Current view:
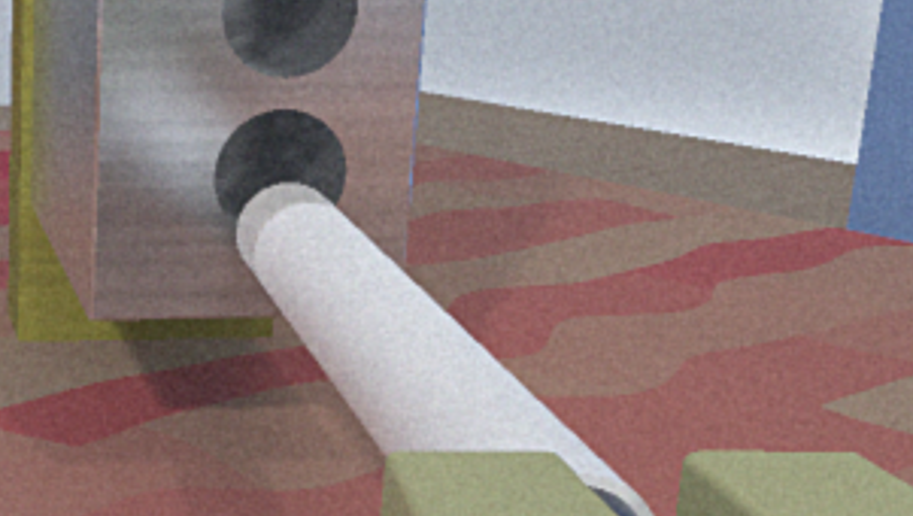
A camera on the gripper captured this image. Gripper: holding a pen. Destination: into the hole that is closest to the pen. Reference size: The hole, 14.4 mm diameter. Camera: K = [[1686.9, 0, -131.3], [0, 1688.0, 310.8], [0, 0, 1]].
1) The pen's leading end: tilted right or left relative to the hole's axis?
right
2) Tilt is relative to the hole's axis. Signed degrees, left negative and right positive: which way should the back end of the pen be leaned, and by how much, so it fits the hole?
+3°
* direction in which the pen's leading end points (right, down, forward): [0.03, -0.28, 0.96]
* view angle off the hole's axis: 19°
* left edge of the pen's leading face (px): (244, 229)
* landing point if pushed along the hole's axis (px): (273, 219)
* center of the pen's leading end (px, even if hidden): (284, 229)
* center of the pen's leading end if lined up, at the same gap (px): (291, 184)
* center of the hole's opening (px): (280, 175)
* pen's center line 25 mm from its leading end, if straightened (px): (354, 294)
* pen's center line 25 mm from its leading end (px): (339, 293)
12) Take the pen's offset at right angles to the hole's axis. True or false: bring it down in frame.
False
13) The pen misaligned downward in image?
Yes
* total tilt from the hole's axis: 3°
